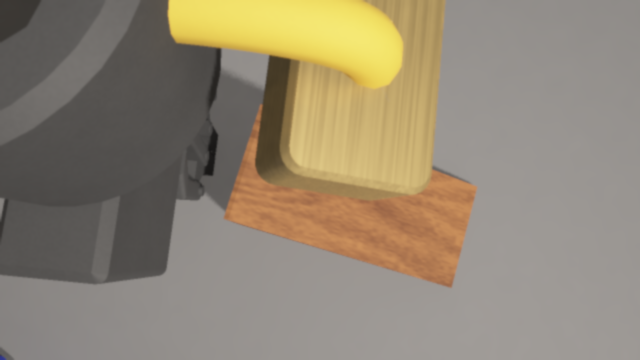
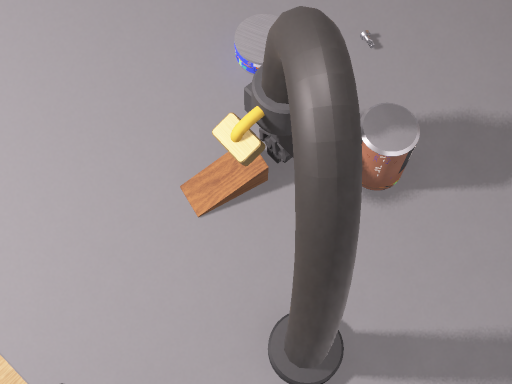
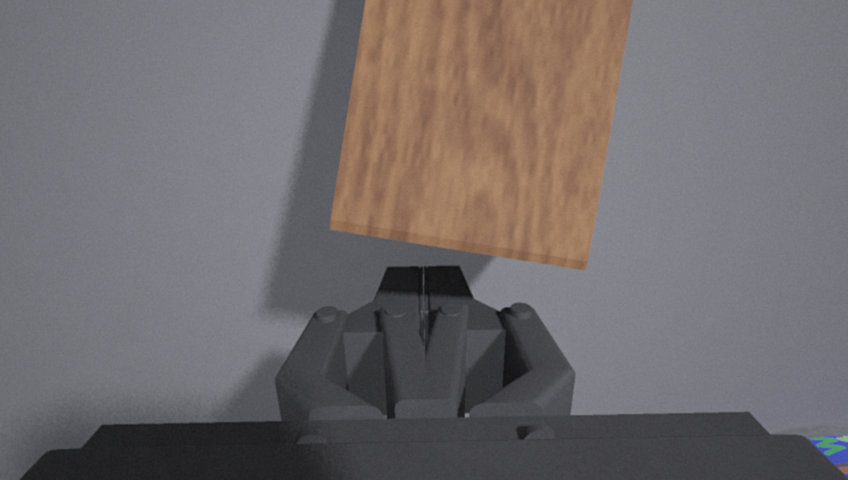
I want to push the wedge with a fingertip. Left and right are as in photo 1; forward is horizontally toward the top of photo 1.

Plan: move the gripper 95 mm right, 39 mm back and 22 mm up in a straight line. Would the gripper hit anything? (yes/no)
yes
